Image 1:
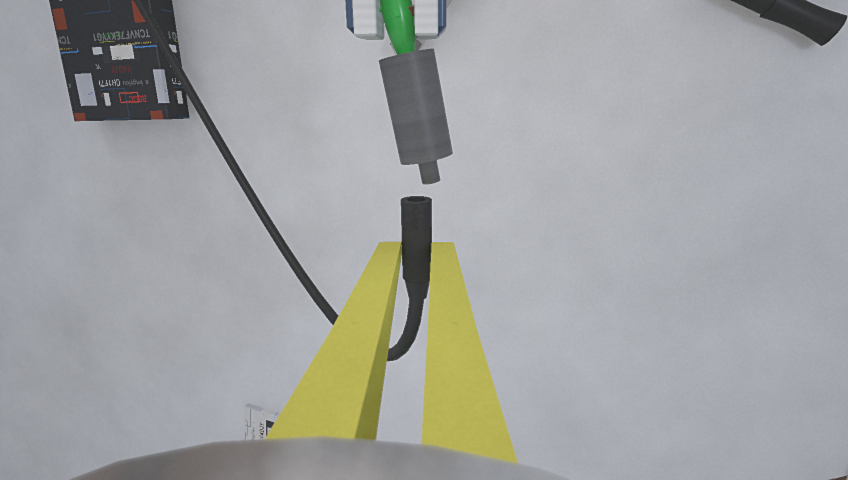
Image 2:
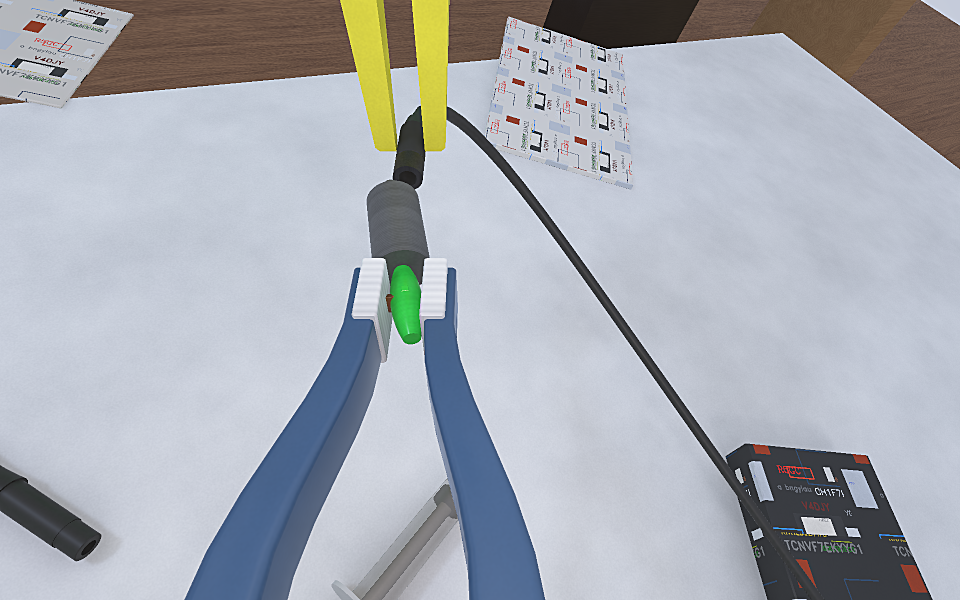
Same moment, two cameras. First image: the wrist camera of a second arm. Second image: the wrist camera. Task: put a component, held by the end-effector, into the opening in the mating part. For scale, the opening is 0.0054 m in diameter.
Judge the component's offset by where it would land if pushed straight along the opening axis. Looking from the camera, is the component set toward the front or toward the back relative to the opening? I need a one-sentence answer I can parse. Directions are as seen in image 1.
It is set toward the front.
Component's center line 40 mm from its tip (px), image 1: [400, 27]
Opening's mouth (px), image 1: [416, 199]

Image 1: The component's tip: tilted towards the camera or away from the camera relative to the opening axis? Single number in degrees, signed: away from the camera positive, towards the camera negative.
-0.9
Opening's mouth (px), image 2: [407, 178]
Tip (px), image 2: [390, 186]
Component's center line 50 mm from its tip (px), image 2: [409, 323]
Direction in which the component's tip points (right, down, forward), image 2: [-0.19, -0.75, 0.63]
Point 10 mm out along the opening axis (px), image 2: [404, 200]
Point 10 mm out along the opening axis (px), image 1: [415, 163]
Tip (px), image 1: [431, 182]
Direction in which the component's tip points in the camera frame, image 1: [0.20, 0.93, 0.30]

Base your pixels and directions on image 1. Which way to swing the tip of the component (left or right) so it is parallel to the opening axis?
Left

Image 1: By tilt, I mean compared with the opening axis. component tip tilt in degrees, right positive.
10.8
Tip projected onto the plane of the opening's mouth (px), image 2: [392, 175]
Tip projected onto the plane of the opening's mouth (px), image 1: [431, 200]
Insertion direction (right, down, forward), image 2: [0.00, -0.76, 0.65]
